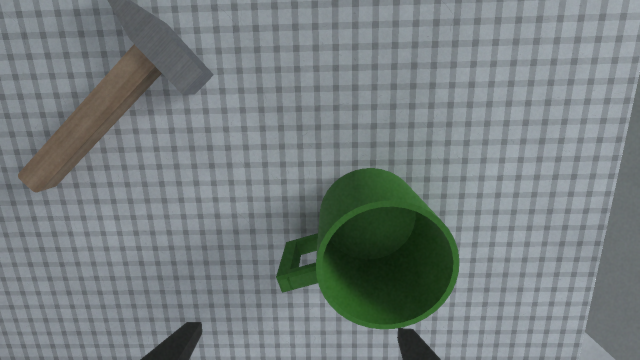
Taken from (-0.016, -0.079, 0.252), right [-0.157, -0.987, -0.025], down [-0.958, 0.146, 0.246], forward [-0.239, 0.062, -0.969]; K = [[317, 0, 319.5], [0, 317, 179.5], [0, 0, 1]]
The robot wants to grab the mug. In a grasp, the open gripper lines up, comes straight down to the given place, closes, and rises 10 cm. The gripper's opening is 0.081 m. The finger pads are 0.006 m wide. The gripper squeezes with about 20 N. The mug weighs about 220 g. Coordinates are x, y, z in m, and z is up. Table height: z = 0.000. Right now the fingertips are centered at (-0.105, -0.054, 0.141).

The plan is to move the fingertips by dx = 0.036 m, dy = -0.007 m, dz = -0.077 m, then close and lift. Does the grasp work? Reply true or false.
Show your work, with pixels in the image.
Open fingertips: (246, 190) and (376, 193)
Their height above the table: 0.063 m
Way in: a finger hits the mug at (382, 200).
Answer: false
